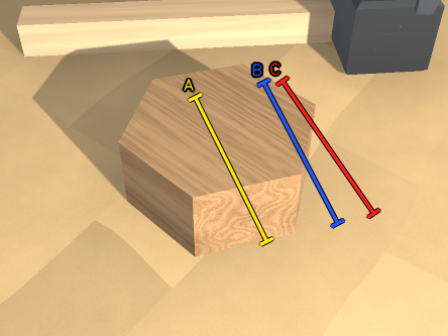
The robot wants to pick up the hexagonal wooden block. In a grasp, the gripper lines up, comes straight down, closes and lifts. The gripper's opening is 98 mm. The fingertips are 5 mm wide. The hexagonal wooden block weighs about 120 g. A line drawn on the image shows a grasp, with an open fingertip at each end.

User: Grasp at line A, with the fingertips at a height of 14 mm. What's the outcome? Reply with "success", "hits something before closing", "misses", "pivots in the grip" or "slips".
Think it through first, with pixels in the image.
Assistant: Open fingertips: [195, 97] and [266, 241]
Way in: clear.
The fingers overlap it by 23 mm from their tips.
Width at the pads: 77 mm
Once gripped, the pads press on it head-on.
Weight: about 120 g
Center of mass: [220, 153], 3 mm horizontally from the middle of where it's gripped
The pads can hold that.
Answer: success
